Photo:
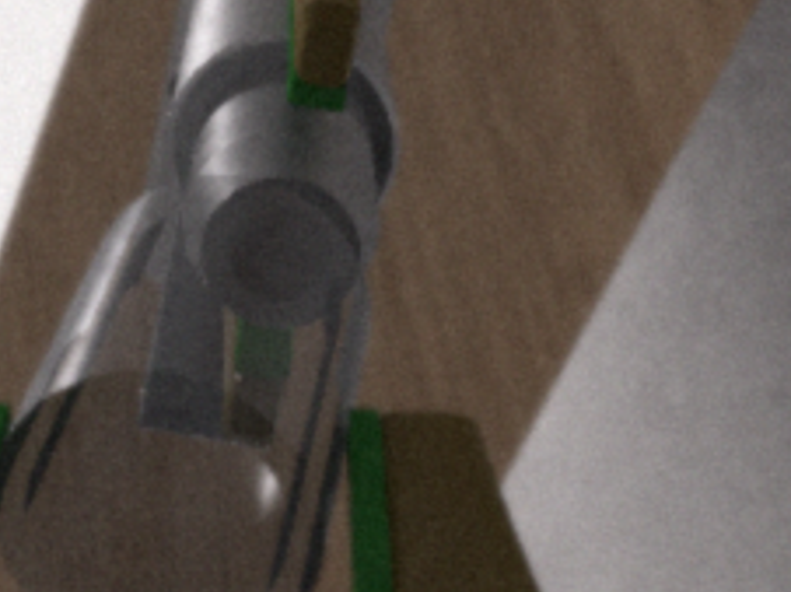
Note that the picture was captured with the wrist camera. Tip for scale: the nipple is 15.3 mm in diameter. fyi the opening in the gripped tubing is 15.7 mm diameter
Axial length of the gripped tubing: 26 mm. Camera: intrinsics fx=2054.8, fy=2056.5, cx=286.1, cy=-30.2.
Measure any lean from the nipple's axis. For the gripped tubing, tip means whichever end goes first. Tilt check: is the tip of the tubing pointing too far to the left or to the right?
right
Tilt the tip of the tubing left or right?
Left
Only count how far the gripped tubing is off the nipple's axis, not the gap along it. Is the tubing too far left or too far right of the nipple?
left
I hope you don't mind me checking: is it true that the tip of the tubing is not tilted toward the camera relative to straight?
No
